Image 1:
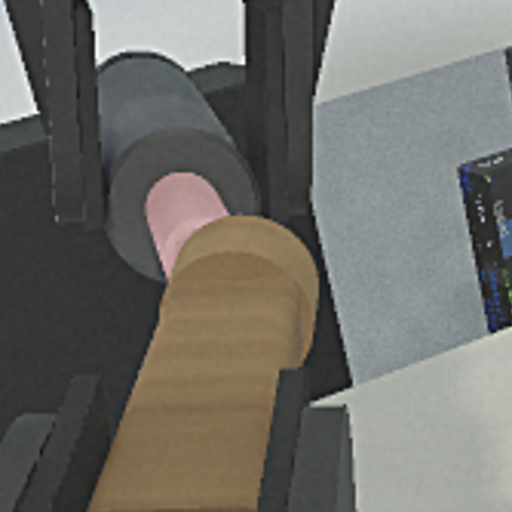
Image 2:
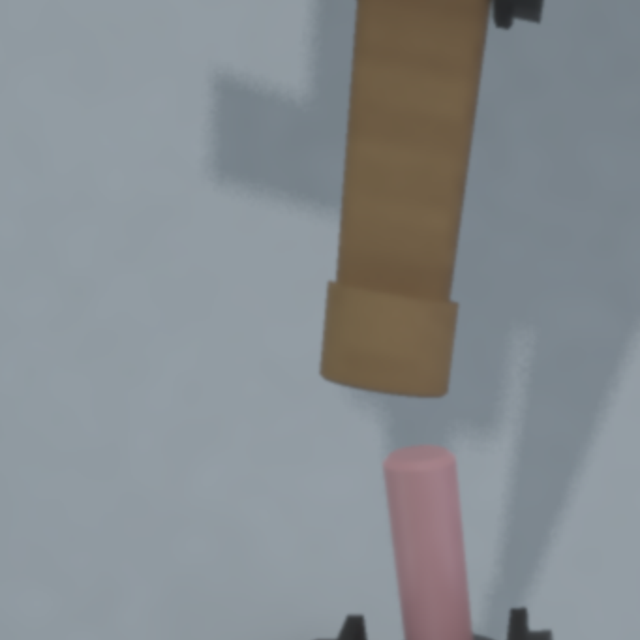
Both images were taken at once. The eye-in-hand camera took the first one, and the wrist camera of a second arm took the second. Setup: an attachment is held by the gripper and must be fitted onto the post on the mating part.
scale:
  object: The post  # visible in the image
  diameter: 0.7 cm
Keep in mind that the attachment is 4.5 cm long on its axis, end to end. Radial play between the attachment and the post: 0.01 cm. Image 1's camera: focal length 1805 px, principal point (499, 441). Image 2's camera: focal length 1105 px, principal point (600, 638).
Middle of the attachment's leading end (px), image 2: (384, 386)
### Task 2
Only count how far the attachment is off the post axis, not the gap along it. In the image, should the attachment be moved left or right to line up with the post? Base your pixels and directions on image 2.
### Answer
Right
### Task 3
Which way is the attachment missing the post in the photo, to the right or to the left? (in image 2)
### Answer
It's missing it to the left.
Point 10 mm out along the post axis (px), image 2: (406, 347)
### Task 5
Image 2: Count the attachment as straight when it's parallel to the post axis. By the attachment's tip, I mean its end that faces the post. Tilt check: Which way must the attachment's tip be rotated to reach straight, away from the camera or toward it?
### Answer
The tip must be rotated 6° away from the camera.
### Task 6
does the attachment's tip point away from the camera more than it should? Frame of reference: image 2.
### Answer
no
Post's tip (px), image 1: (205, 260)
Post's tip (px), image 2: (418, 453)
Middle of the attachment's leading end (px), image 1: (245, 283)
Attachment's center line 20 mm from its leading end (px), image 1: (221, 387)
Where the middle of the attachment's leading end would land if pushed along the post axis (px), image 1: (236, 265)
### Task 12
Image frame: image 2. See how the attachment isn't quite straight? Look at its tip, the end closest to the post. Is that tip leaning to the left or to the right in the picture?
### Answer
Left
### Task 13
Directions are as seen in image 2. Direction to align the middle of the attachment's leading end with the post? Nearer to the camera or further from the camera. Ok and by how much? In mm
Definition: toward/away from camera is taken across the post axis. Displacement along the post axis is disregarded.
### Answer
Nearer, 1.0 mm
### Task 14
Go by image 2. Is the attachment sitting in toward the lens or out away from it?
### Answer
out
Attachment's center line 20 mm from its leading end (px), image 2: (408, 156)
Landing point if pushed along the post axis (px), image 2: (392, 452)
